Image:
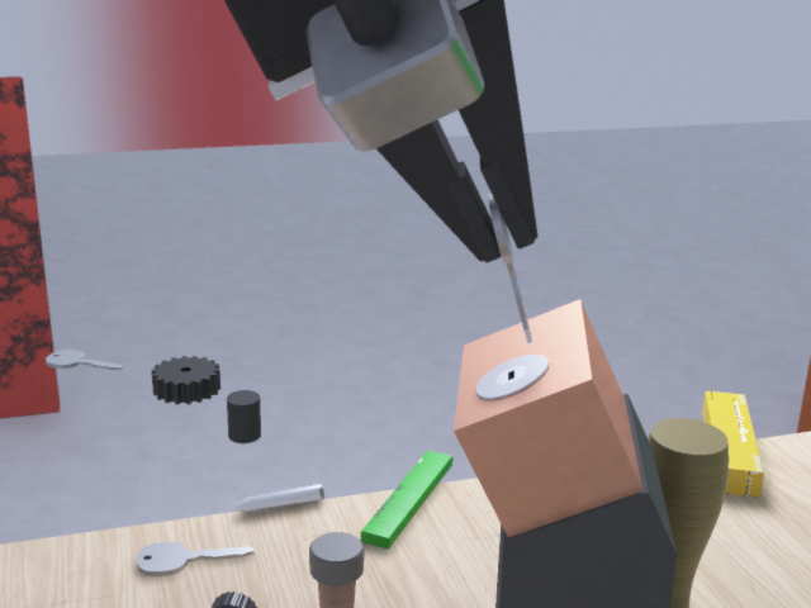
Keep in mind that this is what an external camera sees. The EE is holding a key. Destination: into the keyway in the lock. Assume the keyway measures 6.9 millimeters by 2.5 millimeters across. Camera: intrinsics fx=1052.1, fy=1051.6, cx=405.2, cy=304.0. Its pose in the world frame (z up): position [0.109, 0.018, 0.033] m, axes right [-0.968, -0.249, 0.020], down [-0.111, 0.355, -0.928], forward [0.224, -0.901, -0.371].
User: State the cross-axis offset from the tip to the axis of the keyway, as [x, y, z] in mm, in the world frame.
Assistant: [9.2, 4.4, -5.0]
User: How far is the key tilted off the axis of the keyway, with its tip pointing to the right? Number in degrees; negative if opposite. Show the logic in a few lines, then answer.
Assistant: Tip at [529, 341]
50 mm back along its center line: [496, 212]
If it were straight, that would be at [472, 220]
The difference has a component of 25.0 px to the right
At about 2.9 px/mm, that's 25.0 / 2.9 = 8.6 mm
Its tail end leans asin(8.6 / 50) = 10° that way, so its tip points to the left
Answer: -10
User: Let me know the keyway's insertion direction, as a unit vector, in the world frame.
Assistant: [-0.45, -0.07, -0.89]
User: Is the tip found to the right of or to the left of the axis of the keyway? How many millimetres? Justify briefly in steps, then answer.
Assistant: Tip at [529, 341], keyway at [511, 375]
Gap along the axis ≈ 8.4 mm
Pushed straight in, it lands at [539, 361]
Its miss has a component of 31.2 px to the right
Scale that way ≈ 2.76 px/mm
Offset = 31.2 / 2.76 = 11.3 mm
Answer: Right, 11.3 mm
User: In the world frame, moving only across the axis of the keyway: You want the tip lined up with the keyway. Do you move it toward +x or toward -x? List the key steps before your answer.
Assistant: Move to the right ≈ -11.3 mm, along [-0.84, -0.31, 0.44]
Move further from the camera ≈ -1.0 mm, along [0.31, -0.95, -0.08]
x: -11.3 × -0.84 + -1.0 × 0.31 = 9.2 mm
Answer: +x
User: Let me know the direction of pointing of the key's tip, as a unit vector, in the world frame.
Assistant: [-0.29, -0.04, -0.96]
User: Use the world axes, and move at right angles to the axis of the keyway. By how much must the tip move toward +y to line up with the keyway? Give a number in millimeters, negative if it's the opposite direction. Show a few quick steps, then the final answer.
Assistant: Move to the right ≈ -11.3 mm, along [-0.84, -0.31, 0.44]
Move further from the camera ≈ -1.0 mm, along [0.31, -0.95, -0.08]
y: -11.3 × -0.31 + -1.0 × -0.95 = 4.5 mm
Answer: 4.5
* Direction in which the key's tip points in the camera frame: [0.27, 0.91, 0.32]
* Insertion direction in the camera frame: [0.43, 0.85, 0.29]
